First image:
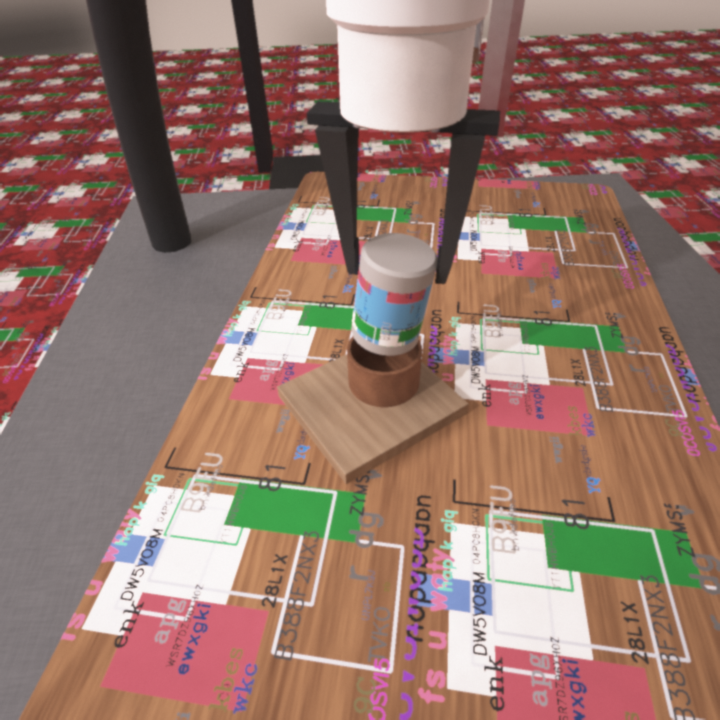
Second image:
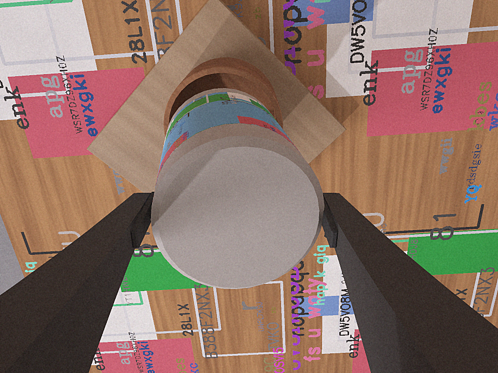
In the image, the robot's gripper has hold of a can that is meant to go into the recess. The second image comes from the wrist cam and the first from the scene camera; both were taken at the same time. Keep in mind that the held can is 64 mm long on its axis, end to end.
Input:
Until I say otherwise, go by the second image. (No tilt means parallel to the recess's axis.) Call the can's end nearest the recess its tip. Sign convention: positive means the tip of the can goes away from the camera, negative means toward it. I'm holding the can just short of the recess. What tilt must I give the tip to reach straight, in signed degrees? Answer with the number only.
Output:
-2
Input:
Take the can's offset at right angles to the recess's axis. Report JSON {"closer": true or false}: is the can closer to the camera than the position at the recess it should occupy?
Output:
{"closer": false}
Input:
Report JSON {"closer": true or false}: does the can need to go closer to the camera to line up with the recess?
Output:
{"closer": true}
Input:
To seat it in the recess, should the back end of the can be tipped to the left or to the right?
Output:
left
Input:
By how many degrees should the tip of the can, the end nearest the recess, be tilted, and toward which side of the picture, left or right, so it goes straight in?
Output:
7° to the right
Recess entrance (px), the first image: (384, 347)
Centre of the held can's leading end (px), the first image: (384, 333)
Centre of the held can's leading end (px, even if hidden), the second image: (222, 143)
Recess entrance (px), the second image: (223, 128)
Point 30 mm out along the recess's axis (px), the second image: (218, 152)
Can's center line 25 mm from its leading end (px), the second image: (227, 166)
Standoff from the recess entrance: 14.2 mm
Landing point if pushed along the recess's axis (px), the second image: (224, 133)
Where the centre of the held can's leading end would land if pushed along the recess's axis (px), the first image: (384, 349)
